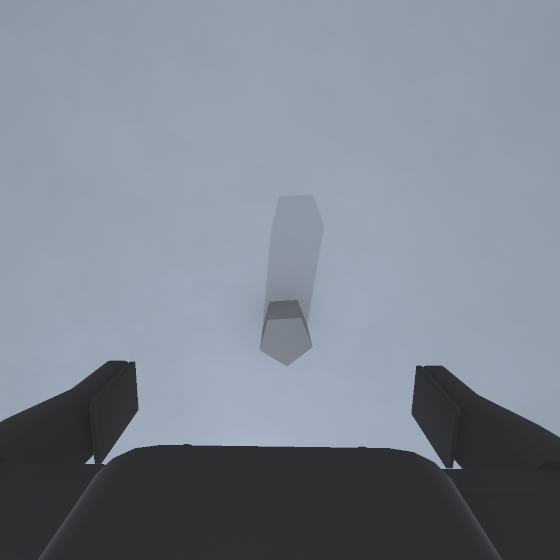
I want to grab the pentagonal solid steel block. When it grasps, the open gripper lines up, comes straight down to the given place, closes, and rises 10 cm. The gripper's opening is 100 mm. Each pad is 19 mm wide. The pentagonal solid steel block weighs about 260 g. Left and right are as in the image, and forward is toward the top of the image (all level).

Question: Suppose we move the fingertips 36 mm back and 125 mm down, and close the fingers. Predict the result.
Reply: It slips out as the fingers close.

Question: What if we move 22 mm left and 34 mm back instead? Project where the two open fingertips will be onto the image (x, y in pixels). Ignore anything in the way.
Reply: (87, 467) and (349, 471)

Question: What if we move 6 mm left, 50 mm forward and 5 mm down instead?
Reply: (113, 246) and (400, 251)

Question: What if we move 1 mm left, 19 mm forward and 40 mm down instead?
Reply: (164, 303) and (380, 307)

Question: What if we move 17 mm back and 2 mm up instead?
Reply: (139, 429) and (411, 433)

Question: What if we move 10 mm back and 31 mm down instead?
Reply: (165, 372) and (386, 375)

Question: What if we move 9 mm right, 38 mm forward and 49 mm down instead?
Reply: (190, 261) and (399, 265)

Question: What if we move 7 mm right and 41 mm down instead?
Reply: (185, 343) and (395, 346)

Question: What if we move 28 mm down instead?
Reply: (162, 354) and (389, 358)
